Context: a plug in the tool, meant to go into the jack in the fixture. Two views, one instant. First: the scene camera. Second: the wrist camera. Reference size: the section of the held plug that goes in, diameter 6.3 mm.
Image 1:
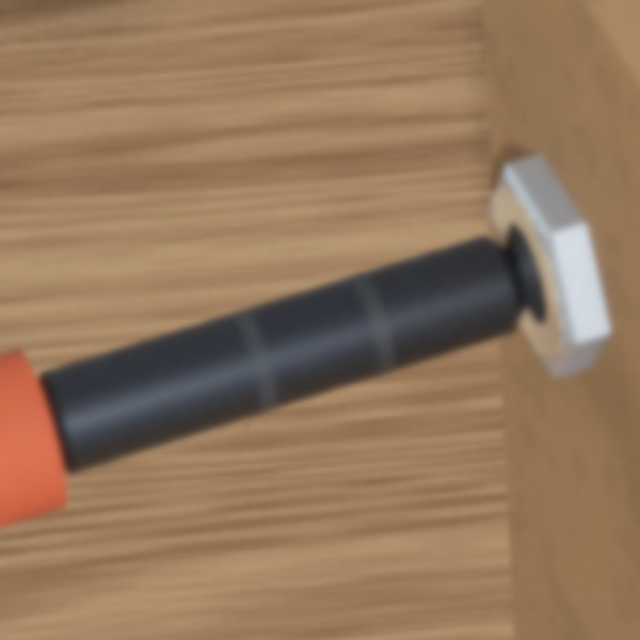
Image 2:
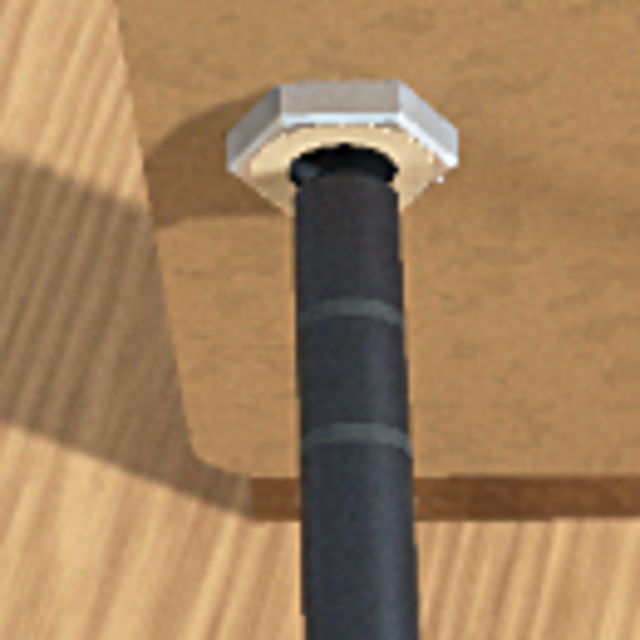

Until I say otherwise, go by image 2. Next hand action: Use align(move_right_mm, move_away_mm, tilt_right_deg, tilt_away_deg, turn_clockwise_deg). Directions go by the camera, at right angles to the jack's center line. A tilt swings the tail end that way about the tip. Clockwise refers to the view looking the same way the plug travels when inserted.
align(-0.1, 0.0, 0, 0, 0)
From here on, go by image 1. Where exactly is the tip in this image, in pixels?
(512, 279)
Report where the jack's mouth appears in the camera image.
(526, 273)
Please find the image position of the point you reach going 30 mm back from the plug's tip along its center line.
(41, 427)
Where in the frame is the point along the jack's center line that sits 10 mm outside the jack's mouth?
(375, 321)
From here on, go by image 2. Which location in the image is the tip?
(345, 186)
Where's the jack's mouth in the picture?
(342, 170)
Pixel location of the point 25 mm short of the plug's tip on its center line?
(360, 595)
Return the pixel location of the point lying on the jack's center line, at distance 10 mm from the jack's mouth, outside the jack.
(347, 322)
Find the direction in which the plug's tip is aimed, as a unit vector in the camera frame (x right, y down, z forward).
[0.03, -0.81, 0.58]
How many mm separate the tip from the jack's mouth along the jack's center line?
1 mm
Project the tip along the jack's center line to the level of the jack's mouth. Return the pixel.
(344, 170)
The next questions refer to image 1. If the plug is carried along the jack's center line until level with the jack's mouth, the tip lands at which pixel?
(527, 274)
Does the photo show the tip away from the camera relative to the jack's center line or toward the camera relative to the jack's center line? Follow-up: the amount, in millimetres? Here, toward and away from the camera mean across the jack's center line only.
0 mm
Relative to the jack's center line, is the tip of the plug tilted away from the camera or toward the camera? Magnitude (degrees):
0°
